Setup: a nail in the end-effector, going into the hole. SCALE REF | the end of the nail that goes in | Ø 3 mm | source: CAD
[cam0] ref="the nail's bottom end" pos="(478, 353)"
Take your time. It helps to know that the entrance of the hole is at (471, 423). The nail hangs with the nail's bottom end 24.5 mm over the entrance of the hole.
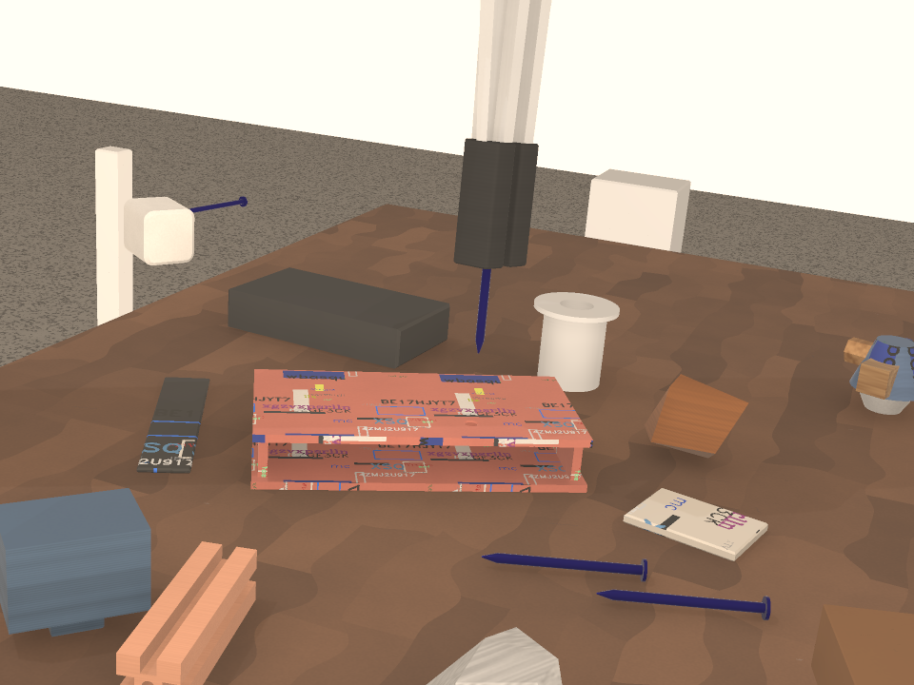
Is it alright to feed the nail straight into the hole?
No. Tilt the nail's back end 7.2° to the near side, pivoting on its leading end. Then guide it straight in.

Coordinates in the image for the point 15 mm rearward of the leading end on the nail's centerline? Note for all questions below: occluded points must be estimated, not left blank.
(482, 307)

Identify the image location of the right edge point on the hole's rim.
(477, 423)

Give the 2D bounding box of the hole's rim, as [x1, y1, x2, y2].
[465, 420, 477, 425]

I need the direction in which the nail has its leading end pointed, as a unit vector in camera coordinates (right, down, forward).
[-0.09, 0.98, 0.20]

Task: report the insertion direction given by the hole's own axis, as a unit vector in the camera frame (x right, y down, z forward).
[-0.08, 0.94, 0.32]

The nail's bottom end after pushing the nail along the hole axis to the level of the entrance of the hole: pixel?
(471, 423)

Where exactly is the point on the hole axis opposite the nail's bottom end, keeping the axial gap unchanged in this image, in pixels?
(477, 353)
